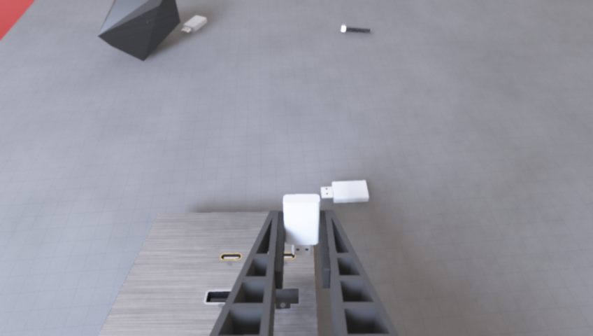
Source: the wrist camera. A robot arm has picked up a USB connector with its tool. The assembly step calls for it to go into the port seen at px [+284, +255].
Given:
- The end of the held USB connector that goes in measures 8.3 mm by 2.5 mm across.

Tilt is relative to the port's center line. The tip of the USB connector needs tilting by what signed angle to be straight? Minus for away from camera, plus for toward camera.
-3°
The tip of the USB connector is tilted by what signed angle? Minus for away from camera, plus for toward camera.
+3°
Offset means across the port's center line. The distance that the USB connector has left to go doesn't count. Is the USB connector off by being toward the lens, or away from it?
Toward the lens, 8.8 mm.
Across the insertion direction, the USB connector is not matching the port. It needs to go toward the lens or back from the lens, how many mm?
Back from the lens, 8.8 mm.
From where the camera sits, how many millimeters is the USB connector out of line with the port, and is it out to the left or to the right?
7.5 mm, to the right
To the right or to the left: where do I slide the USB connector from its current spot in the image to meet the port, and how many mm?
To the left, 7.5 mm
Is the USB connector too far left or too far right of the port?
right
